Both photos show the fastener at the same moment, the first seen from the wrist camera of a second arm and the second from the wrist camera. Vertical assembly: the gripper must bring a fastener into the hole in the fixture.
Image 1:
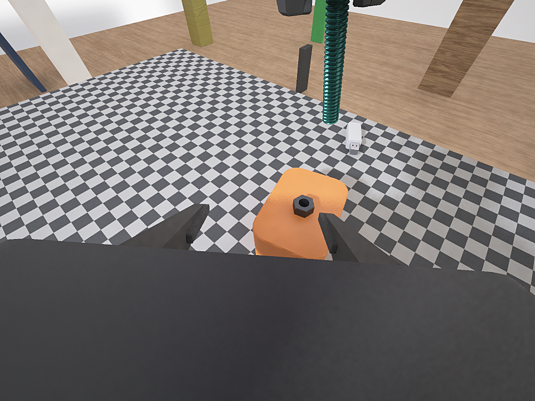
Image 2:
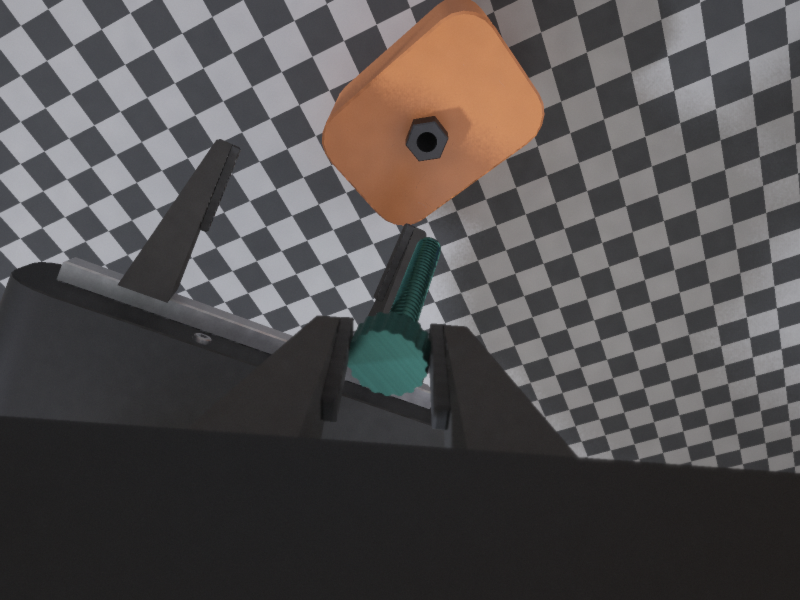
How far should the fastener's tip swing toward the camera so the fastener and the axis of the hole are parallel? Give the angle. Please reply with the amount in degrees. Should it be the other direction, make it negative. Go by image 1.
6
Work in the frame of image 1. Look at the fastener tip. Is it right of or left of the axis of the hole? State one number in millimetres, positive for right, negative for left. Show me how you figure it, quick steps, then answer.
Tip at (330, 120), hole at (303, 202)
Gap along the axis ≈ 59.0 mm
Pushed straight in, it lands at (309, 210)
Its miss has a component of 6.6 px right
Scale that way ≈ 1.69 px/mm
Offset = 6.6 / 1.69 = 3.9 mm
=> 3.9
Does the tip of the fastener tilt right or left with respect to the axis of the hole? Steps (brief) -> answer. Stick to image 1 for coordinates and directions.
Tip at (330, 120)
30 mm back along its center line: (336, 24)
If it were straight, that would be at (354, 19)
The difference has a component of 16.5 px left
At about 3.82 px/mm, that's 16.5 / 3.82 = 4.3 mm
Its tail end leans asin(4.3 / 30) = 8° that way, so its tip points right
=> right
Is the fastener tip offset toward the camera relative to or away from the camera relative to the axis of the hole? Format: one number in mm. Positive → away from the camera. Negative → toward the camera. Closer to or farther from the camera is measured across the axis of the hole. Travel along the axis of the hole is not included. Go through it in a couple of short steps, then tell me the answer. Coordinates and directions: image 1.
Image 1: tip at (330, 120), hole at (303, 202)
Image 2: tip at (429, 247), hole at (426, 142)
Let g be the gap along the axis, d the offset away from image 1's camera, and s the offset to the right in image 1
s ≈ 3.9 mm
In image 1 it looks 32.7 mm out along the axis: 0.62 g + 0.79 d - 0.02 s = 32.7
In image 2 it looks 23.9 mm out along the axis: 0.31 g - 0.69 d + 0.66 s = 23.9
Solving: g = 58.7 mm, d = -4.6 mm
=> -4.6
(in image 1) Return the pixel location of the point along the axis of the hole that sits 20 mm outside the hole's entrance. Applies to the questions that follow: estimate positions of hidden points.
(308, 180)
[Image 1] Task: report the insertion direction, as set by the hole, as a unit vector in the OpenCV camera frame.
[0.01, 0.61, 0.79]
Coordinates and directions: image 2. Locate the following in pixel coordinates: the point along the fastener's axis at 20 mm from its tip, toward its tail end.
(412, 292)
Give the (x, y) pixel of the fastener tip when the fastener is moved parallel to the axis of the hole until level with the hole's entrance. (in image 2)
(426, 160)
